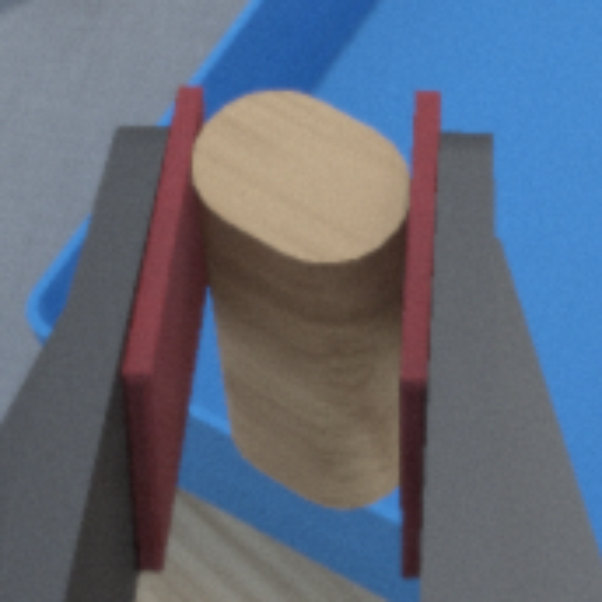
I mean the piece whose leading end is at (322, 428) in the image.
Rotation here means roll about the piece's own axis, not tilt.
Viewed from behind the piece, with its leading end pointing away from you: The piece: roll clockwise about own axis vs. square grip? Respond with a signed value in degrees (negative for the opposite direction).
31.1
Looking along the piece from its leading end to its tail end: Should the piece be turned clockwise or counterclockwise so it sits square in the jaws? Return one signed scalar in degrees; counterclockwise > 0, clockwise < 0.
-31.1
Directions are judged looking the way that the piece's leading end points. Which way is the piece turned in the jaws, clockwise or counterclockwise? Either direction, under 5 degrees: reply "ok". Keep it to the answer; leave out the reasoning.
Clockwise
